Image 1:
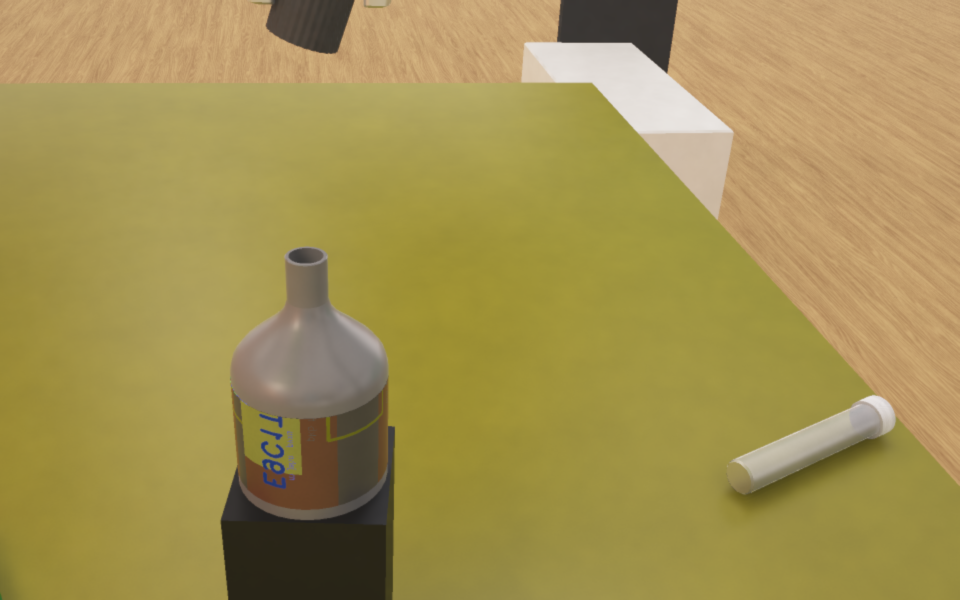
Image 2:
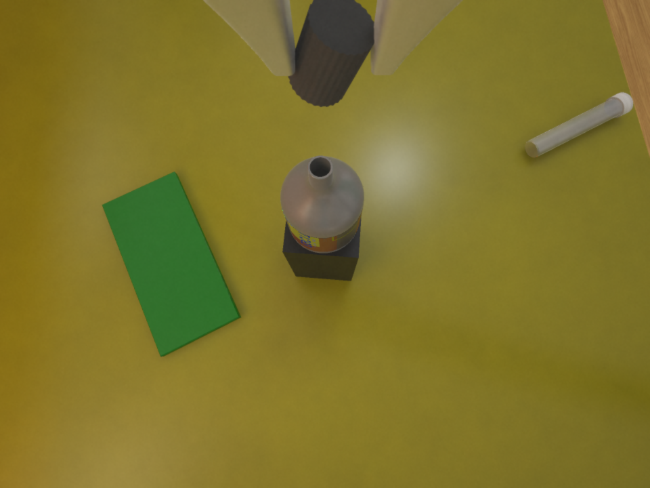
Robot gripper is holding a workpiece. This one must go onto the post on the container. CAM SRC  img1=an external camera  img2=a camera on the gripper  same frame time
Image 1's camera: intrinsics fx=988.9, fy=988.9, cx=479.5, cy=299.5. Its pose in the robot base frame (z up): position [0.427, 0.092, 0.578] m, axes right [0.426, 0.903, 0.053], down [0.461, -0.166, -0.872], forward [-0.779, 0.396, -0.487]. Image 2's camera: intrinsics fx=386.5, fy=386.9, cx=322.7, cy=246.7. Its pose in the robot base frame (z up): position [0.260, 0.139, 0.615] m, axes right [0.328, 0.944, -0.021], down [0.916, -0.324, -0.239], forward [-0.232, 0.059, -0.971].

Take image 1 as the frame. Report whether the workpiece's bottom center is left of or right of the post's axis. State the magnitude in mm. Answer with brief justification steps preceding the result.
Bottom at (302, 38), post at (306, 255)
Gap along the axis ≈ 61.0 mm
Pushed straight on, it lands at (309, 255)
Its miss has a component of 3.4 px right
Scale that way ≈ 3.62 px/mm
Offset = 3.4 / 3.62 = 0.9 mm
Answer: 0.9 mm right
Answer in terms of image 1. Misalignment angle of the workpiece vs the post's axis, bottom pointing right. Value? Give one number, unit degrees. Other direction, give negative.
-19
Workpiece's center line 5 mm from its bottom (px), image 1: (308, 19)
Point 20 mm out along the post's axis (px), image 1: (303, 189)
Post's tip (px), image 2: (320, 167)
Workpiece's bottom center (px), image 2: (317, 80)
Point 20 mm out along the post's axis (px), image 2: (318, 145)
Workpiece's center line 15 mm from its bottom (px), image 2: (333, 44)
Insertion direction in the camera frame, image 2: [0.02, 0.24, 0.97]
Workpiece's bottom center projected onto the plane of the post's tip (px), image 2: (322, 167)
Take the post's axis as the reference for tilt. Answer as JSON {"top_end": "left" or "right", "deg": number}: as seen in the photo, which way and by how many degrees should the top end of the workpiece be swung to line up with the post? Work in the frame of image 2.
{"top_end": "left", "deg": 19}
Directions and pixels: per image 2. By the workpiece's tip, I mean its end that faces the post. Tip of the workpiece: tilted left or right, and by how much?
Left by 19°
